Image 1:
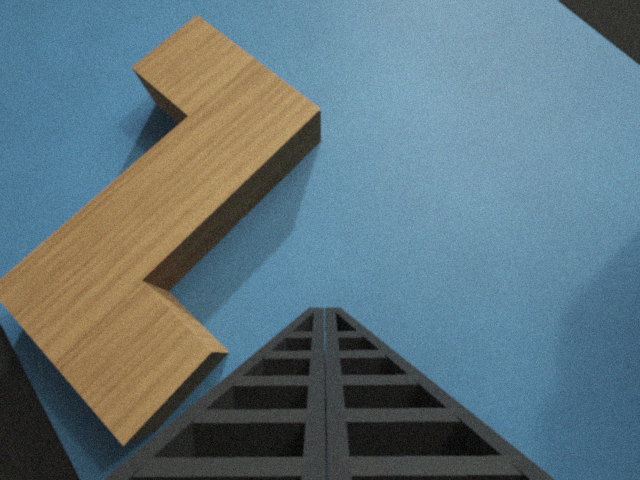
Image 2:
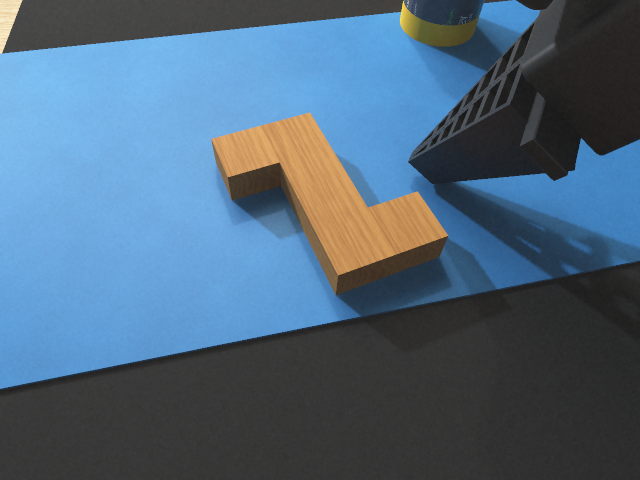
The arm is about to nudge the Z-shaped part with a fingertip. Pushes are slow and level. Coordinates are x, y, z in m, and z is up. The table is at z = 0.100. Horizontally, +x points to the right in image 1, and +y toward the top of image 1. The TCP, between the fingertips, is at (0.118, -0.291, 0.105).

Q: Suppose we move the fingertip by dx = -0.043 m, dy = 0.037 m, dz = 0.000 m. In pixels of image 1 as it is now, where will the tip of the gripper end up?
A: (181, 209)

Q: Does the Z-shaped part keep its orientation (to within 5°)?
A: Yes

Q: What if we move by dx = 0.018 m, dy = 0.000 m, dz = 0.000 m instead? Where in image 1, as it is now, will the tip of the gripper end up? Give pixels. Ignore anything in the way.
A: (390, 337)
